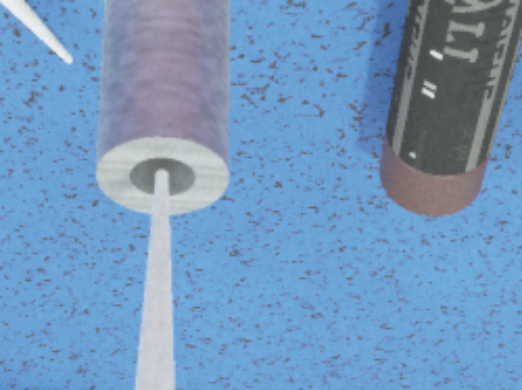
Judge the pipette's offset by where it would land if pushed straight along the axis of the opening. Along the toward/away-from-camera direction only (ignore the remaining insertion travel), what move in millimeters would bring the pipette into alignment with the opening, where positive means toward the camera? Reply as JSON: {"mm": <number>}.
{"mm": -2.7}
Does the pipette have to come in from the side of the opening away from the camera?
No
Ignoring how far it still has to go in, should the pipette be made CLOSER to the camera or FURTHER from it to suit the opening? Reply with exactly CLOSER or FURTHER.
FURTHER
